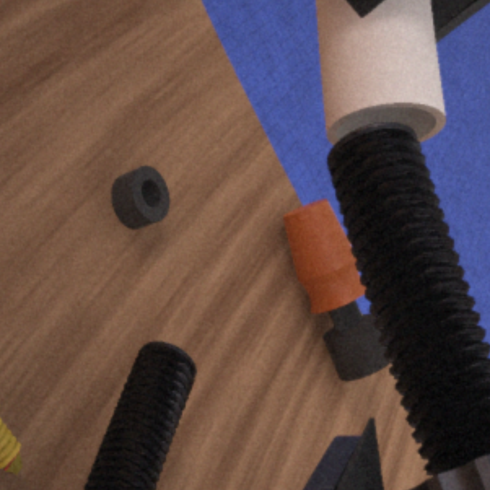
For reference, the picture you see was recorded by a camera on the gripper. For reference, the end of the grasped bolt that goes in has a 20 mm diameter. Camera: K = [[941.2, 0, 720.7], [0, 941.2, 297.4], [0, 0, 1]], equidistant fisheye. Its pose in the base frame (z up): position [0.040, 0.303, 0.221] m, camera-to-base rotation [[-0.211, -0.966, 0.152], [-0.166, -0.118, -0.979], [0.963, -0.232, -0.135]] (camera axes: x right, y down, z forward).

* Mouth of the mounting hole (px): (386, 128)
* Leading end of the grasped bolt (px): (371, 147)
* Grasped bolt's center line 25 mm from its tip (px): (405, 255)
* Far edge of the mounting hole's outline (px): (388, 147)
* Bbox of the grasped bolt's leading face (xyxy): [328, 121, 413, 172]
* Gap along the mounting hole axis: 6 mm
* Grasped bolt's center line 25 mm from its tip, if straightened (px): (387, 266)
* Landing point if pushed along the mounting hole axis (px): (368, 121)

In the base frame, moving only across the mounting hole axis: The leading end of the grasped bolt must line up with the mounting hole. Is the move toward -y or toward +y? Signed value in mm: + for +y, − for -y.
-6

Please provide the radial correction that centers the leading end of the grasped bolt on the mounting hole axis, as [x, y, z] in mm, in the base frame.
[0.0, -6.1, 0.9]

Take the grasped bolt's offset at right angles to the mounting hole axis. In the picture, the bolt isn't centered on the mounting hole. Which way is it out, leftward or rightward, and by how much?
Leftward, 4 mm

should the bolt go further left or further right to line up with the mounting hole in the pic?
further right

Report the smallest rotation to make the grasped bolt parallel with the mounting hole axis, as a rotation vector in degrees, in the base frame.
[0, -12, 4]

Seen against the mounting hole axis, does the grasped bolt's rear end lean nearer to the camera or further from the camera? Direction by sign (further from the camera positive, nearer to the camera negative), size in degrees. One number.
-9

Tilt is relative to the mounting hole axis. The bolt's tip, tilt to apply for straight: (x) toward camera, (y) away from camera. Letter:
x

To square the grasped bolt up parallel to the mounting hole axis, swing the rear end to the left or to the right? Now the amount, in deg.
9° left

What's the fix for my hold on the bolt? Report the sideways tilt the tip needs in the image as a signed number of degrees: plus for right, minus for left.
9°

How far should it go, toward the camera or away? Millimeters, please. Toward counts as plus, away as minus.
-5 mm

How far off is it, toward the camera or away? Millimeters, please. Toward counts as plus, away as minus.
+5 mm

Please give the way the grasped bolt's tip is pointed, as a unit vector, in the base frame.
[0.98, -0.06, -0.21]
